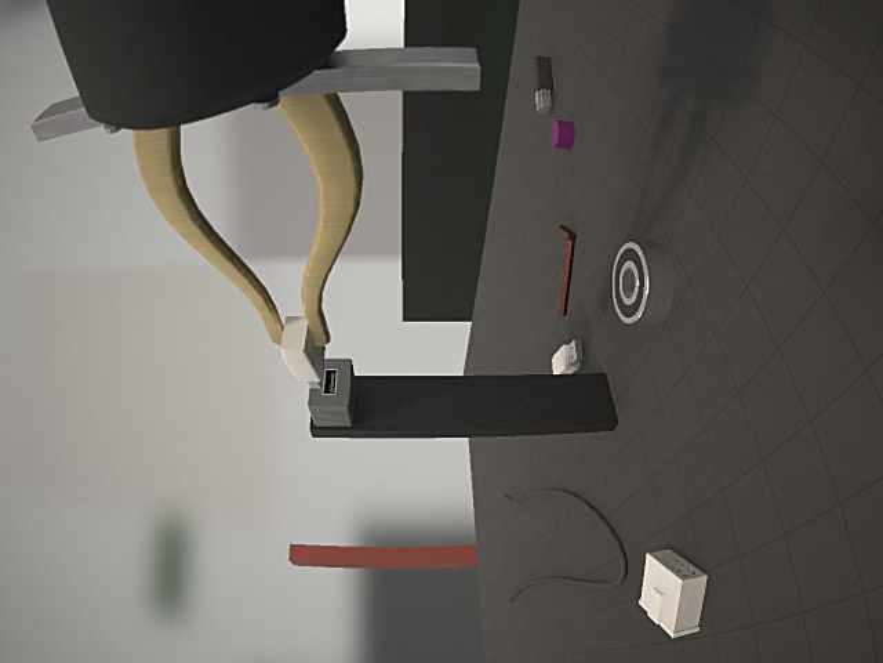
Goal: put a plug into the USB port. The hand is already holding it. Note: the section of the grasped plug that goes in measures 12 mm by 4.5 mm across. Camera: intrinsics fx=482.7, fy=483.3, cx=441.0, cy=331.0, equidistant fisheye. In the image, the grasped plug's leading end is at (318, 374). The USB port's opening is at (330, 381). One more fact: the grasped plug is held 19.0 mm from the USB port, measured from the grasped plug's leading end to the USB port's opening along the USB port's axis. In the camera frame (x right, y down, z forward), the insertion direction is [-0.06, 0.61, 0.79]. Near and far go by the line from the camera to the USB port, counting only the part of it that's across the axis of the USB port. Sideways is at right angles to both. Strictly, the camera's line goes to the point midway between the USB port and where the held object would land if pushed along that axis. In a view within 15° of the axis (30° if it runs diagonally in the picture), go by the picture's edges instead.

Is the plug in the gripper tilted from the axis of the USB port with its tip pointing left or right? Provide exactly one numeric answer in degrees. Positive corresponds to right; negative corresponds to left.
5

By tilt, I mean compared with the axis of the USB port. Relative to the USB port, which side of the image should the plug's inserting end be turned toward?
Left

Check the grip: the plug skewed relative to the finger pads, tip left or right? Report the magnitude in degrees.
Left, 2°

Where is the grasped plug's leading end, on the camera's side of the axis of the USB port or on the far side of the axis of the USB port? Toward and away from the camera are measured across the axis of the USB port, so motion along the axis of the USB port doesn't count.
Camera's side

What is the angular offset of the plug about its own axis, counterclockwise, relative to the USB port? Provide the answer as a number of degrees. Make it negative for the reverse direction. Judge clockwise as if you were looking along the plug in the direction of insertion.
-3

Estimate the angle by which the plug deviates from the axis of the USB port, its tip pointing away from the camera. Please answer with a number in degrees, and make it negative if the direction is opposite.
12

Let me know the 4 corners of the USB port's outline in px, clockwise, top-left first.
(326, 370), (336, 370), (334, 393), (323, 393)

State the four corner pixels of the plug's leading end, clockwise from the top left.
(314, 360), (325, 360), (321, 388), (311, 388)

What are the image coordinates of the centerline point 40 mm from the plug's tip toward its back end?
(294, 333)

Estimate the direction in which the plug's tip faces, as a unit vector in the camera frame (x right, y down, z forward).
[-0.04, 0.42, 0.91]

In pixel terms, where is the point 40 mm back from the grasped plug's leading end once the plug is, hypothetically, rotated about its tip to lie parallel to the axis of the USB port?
(300, 310)

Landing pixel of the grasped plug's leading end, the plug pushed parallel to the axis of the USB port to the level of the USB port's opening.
(324, 398)
